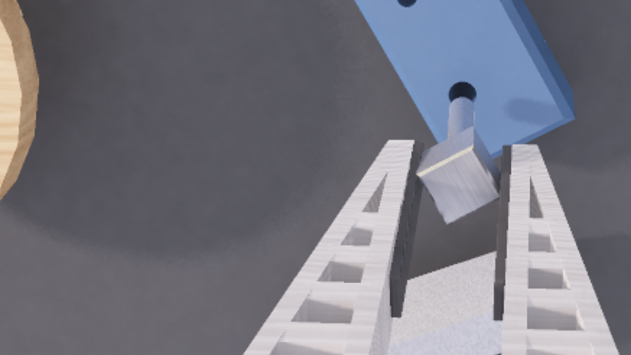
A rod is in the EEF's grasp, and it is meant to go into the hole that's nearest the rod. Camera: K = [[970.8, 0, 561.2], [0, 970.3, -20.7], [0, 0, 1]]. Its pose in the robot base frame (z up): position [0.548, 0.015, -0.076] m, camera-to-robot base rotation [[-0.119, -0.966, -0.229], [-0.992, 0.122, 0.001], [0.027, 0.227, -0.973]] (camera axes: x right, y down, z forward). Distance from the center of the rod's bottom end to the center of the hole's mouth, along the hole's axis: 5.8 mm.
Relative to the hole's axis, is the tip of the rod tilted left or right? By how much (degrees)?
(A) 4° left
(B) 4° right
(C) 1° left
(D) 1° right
A

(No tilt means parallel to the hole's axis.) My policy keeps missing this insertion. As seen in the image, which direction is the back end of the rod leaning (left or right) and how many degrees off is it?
Right, 4 degrees

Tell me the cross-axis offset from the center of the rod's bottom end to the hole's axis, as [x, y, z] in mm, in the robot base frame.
[0.9, 0.2, 0.0]

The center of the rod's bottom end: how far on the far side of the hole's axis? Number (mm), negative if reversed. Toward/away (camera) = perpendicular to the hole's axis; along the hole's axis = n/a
1

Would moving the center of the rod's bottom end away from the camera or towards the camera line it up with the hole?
Towards

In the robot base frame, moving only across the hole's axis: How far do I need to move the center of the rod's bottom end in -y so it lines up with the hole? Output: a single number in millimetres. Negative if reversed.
0

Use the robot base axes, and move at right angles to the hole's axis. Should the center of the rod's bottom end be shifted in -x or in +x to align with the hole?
+x

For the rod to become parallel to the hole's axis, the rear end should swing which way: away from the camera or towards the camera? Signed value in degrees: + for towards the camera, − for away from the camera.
0

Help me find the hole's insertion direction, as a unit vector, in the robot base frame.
[0.00, 0.00, -1.00]

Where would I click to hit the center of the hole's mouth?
(462,94)

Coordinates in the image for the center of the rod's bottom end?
(461,108)

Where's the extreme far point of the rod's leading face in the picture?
(459,120)

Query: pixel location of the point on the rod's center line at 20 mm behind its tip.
(461,148)

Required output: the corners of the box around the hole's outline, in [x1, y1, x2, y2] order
[448, 81, 476, 108]

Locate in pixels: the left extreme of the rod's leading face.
(449,106)

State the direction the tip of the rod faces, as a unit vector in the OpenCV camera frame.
[-0.09, -0.24, 0.97]

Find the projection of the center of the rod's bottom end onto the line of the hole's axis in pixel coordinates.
(460,104)

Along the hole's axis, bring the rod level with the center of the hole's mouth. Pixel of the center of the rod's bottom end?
(463,98)

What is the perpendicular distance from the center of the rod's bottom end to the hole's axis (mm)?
1
